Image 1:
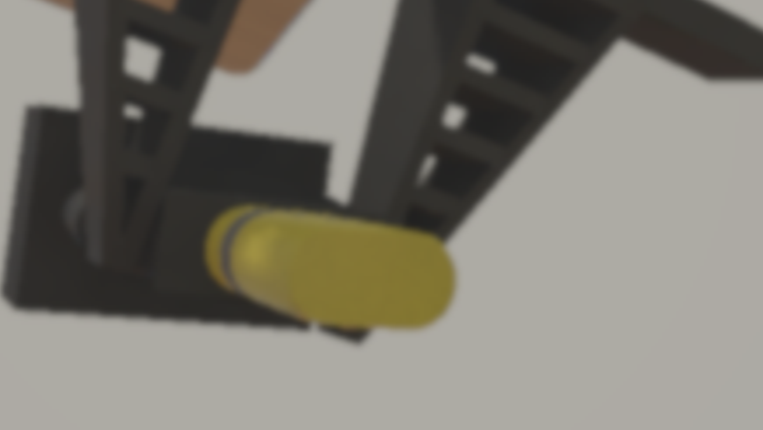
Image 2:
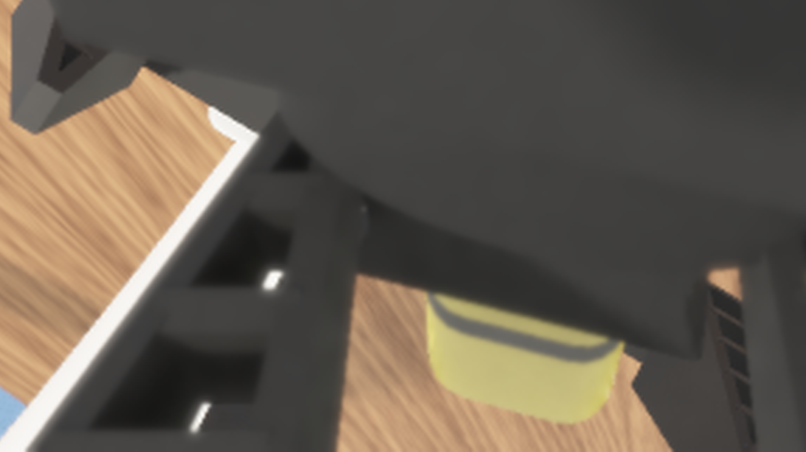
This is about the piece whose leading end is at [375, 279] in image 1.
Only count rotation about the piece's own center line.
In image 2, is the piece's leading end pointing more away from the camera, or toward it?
Away
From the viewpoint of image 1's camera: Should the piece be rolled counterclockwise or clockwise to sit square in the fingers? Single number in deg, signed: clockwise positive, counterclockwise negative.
+12
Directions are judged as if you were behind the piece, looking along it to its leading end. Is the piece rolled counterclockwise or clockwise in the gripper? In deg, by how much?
Clockwise, 12°
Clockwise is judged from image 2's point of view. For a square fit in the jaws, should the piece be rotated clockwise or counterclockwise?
Counterclockwise
